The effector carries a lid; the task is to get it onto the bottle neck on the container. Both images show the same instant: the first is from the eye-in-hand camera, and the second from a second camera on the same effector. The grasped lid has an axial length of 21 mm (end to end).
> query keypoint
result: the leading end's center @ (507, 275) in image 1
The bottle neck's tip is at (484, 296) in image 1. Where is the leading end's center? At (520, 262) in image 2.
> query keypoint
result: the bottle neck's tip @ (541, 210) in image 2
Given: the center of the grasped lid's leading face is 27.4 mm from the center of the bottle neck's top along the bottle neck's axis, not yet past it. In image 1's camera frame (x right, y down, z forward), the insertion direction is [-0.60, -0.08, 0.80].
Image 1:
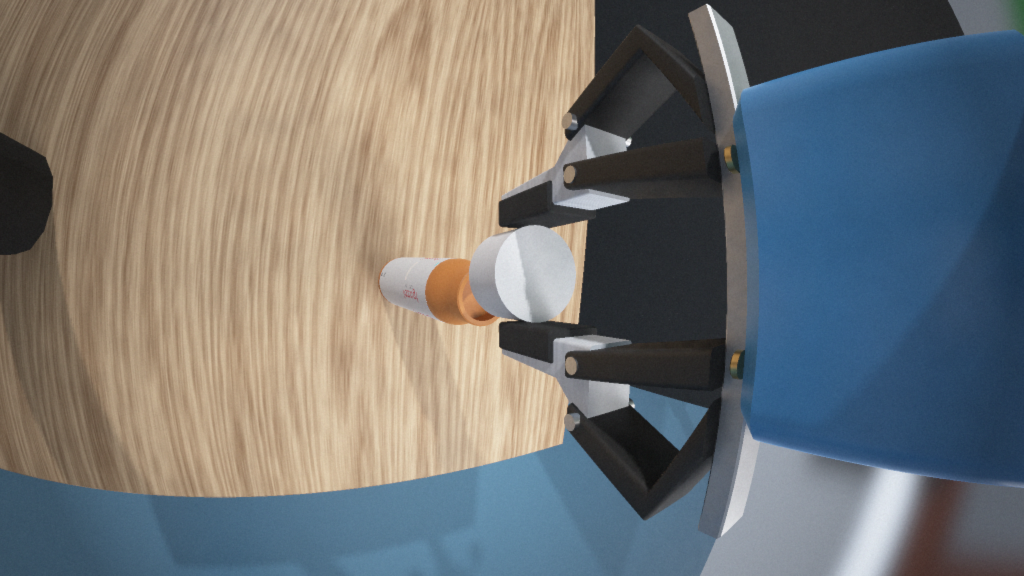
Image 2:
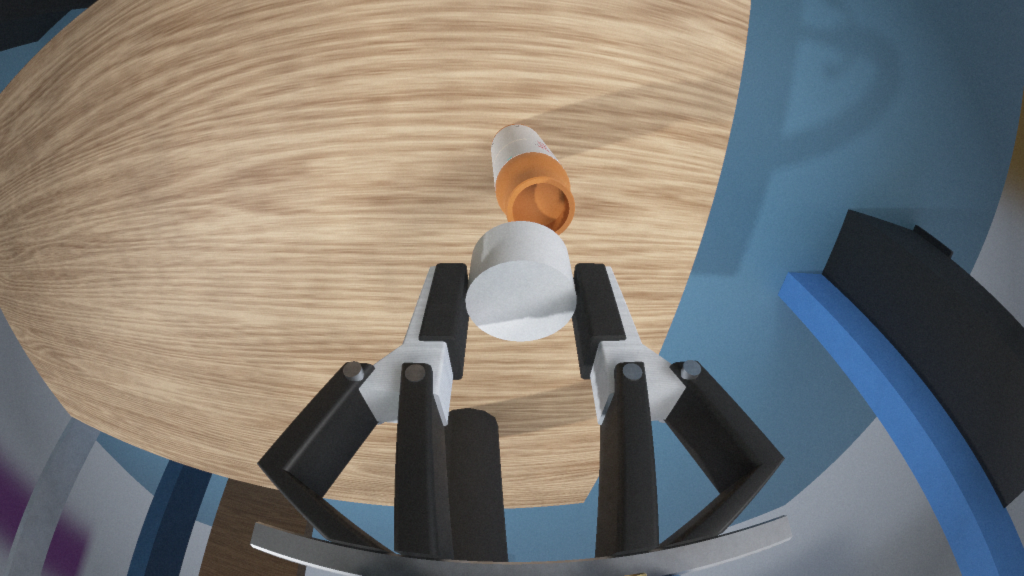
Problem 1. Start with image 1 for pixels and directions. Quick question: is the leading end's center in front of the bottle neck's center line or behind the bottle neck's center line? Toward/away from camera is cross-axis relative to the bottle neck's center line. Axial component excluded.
In front
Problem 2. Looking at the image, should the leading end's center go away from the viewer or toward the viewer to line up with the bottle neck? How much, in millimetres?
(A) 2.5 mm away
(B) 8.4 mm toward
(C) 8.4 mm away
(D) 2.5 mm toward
C
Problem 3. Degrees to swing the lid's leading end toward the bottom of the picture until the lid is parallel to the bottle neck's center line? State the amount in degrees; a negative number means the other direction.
-3
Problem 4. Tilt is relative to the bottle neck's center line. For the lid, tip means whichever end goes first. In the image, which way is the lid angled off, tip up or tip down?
Tip down
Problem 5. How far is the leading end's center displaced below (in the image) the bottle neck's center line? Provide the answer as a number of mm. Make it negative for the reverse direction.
-9.9
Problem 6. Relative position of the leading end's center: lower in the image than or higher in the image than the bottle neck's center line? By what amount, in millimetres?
Higher, 9.9 mm
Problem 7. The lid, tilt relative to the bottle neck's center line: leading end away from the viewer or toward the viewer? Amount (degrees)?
Away, 7 degrees
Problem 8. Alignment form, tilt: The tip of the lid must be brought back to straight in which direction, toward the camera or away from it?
The tip must be brought back 7° toward the camera.
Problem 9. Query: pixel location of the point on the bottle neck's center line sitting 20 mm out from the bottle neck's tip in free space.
(510, 301)
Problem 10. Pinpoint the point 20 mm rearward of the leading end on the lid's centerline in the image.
(537, 273)
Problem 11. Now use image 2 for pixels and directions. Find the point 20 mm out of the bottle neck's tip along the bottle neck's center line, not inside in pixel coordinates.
(549, 232)
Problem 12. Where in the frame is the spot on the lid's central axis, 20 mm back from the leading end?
(521, 303)
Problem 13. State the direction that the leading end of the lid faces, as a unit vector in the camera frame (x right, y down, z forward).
[0.00, -0.66, 0.75]
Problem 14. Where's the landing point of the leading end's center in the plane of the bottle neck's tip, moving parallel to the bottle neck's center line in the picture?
(513, 227)
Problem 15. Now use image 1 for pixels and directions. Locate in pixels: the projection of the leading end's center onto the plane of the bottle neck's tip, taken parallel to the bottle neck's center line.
(471, 272)
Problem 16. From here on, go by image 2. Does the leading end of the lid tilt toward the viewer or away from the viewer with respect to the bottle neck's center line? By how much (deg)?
Toward, 6 degrees
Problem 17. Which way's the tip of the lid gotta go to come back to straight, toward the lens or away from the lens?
Away
